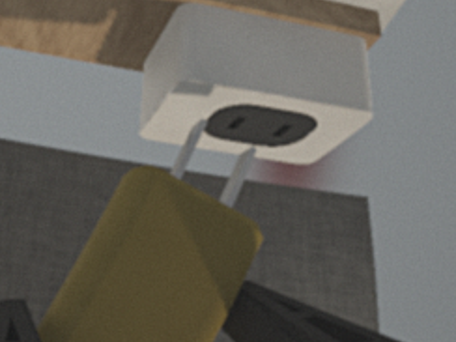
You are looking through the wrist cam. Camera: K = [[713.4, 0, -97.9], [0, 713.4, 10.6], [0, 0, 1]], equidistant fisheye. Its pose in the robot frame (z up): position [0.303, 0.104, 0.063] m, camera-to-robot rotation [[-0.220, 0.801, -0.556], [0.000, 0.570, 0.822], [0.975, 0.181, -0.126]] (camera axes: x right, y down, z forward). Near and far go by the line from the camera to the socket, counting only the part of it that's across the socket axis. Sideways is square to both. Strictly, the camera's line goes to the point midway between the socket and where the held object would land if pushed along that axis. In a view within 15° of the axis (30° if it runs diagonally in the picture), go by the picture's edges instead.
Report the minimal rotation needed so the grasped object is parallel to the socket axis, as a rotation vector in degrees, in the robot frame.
[2, -20, -7]
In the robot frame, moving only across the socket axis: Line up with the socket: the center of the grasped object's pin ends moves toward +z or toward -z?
+z
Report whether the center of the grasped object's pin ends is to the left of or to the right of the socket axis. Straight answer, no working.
left
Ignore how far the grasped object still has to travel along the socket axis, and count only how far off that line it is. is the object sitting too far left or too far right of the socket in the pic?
too far left
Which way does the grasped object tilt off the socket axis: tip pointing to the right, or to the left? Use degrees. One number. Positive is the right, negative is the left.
21
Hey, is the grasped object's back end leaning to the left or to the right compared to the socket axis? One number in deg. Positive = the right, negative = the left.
-21
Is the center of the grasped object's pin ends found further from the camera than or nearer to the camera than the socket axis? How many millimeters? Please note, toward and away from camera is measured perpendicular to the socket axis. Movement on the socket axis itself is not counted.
20.8 mm nearer
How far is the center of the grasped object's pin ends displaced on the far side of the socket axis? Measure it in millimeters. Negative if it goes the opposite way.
-20.8
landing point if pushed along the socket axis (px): x=226, y=89
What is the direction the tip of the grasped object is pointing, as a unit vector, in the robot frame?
[-0.92, -0.20, 0.34]
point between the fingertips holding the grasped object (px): x=127, y=316
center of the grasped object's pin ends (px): x=225, y=136
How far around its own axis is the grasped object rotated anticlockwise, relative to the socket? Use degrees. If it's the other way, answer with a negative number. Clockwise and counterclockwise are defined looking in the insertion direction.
0
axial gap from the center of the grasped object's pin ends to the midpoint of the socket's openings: 11.3 mm
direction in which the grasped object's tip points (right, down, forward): [0.54, -0.79, 0.31]
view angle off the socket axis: 66 degrees
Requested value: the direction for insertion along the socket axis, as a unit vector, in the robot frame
[-1.00, -0.08, 0.00]
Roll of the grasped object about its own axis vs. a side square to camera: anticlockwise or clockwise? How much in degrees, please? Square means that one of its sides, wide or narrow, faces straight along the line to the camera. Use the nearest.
13 degrees clockwise
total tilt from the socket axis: 21 degrees
